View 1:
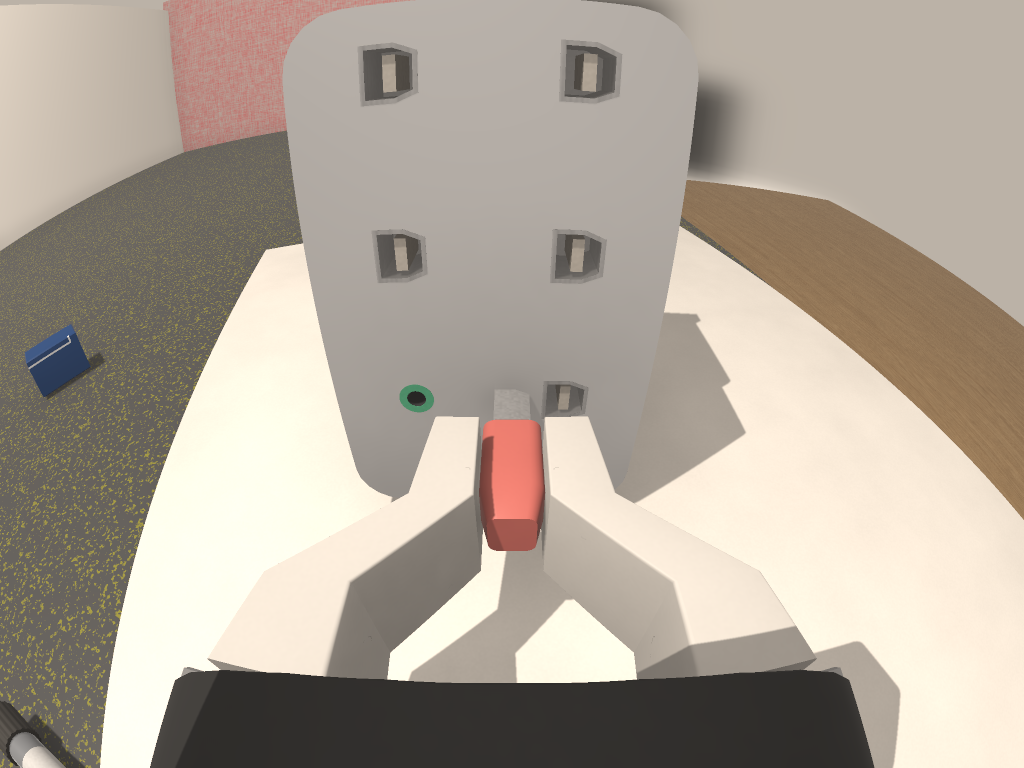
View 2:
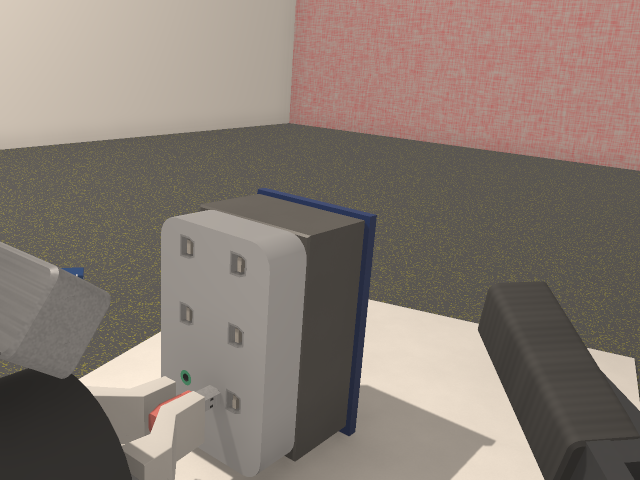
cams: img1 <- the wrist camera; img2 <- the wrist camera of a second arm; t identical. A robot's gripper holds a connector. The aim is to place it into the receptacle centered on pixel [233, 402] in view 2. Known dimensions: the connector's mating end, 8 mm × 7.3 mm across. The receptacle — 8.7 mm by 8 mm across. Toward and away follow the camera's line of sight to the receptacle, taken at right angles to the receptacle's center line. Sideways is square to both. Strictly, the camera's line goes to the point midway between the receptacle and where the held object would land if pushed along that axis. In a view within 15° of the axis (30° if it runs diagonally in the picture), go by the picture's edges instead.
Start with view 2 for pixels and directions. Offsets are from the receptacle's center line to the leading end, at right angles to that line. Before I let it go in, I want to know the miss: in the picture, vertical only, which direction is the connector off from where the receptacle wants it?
Up
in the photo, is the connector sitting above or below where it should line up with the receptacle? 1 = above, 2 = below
1
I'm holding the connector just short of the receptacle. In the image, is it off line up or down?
up
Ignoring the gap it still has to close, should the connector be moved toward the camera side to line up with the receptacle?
Yes
